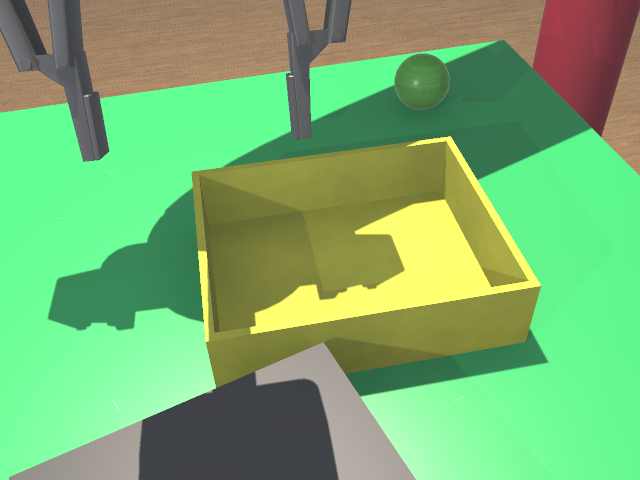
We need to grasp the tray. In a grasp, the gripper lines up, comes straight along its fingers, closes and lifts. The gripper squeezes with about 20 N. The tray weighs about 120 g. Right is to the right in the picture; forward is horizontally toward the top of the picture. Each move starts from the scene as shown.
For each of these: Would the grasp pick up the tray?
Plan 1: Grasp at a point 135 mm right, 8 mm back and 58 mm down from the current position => Yes.
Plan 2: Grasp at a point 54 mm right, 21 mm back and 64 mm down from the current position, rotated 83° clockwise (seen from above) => No.
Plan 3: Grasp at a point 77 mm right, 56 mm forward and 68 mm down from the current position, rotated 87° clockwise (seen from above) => Yes.
